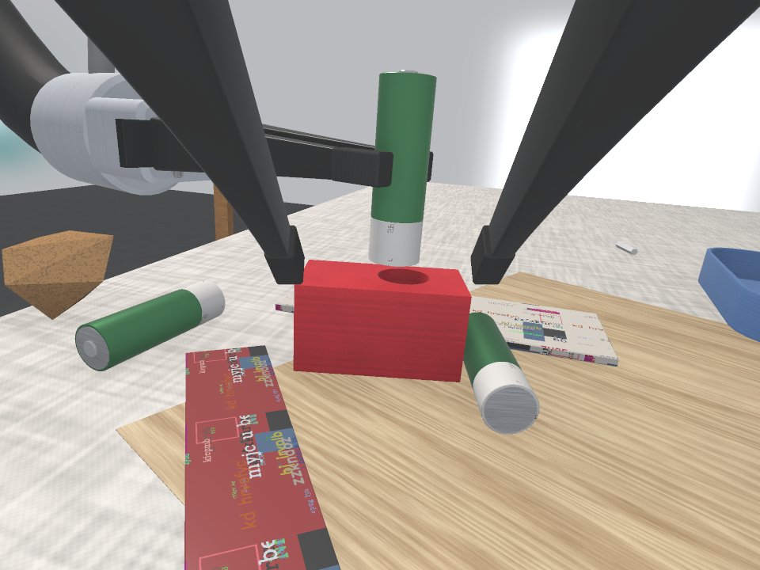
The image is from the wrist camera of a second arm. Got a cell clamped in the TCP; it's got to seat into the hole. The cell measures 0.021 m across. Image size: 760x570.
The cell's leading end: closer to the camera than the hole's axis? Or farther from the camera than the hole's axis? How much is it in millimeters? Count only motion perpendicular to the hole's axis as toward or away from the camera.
Closer, 19.3 mm

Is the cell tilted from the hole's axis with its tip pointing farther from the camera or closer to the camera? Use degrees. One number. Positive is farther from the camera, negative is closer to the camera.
0

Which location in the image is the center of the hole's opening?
[403, 276]

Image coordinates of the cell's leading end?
[393, 260]

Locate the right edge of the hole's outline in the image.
[429, 278]

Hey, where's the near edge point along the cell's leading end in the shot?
[392, 267]

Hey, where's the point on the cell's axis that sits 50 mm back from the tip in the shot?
[403, 132]

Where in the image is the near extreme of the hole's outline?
[403, 284]

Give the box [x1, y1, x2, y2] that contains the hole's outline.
[377, 268, 429, 284]

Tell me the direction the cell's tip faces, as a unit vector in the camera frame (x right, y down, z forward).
[-0.06, 0.95, 0.32]

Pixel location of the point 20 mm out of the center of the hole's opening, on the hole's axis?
[407, 233]

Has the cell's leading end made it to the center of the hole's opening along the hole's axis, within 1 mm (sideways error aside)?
No

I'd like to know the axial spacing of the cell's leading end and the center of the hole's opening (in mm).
12.5 mm

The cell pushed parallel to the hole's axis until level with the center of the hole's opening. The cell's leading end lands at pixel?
[391, 288]

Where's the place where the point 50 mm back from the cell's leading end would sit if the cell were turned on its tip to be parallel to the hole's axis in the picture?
[403, 132]
